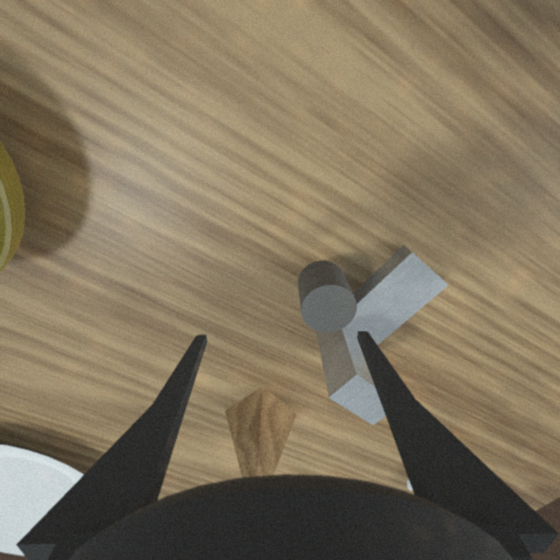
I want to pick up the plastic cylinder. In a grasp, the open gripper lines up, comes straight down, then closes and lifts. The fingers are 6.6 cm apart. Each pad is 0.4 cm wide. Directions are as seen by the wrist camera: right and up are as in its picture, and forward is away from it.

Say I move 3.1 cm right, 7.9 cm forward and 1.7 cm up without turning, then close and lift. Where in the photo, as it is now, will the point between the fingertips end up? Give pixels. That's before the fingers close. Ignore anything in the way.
(325, 290)

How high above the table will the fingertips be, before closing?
2.3 cm

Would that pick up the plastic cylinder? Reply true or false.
true
